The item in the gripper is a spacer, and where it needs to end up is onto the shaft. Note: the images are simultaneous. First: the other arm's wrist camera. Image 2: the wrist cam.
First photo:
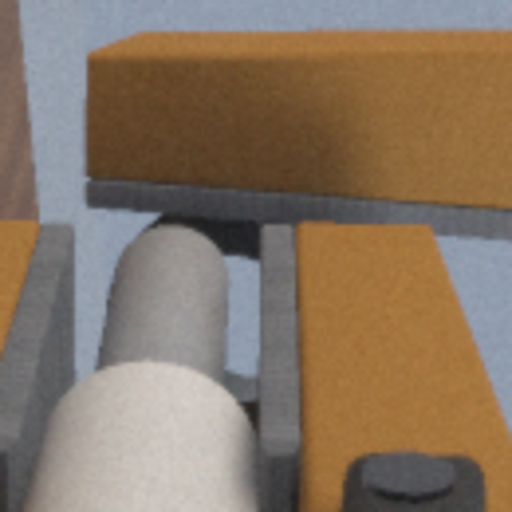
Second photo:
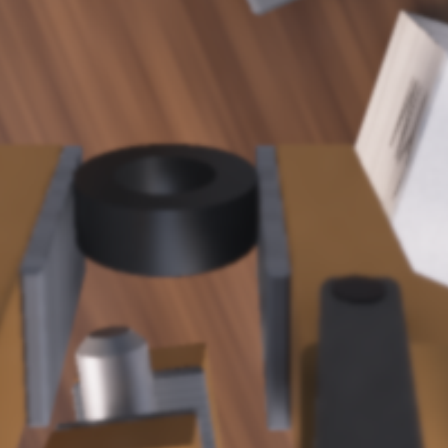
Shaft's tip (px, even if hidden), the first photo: (172, 272)
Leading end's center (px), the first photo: (231, 329)
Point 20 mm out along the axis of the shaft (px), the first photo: (183, 184)
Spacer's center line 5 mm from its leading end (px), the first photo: (245, 314)
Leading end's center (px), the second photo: (166, 238)
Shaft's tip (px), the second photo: (109, 332)
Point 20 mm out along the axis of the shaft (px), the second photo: (84, 163)
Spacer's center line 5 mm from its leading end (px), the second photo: (165, 196)
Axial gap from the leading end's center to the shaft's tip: 10.8 mm
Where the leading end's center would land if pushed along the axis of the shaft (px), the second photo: (180, 332)
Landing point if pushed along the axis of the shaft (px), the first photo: (229, 385)
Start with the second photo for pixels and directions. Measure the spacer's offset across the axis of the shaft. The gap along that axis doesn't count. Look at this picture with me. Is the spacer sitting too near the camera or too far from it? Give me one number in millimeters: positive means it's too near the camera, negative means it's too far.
+5.3 mm
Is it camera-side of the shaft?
Yes.
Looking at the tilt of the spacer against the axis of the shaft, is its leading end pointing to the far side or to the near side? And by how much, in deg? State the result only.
13 degrees to the far side
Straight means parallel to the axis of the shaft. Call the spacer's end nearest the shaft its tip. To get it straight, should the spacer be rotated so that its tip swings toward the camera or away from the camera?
Toward the camera
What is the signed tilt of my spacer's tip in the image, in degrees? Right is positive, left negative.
-6°
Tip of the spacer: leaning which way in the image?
Left
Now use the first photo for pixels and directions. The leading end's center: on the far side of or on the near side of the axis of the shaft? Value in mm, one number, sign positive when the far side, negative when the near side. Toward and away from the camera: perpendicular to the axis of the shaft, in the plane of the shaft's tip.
8.5
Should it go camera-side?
Yes.
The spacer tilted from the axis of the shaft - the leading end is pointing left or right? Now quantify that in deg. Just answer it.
13 degrees left
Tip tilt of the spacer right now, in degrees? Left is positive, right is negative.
+13°
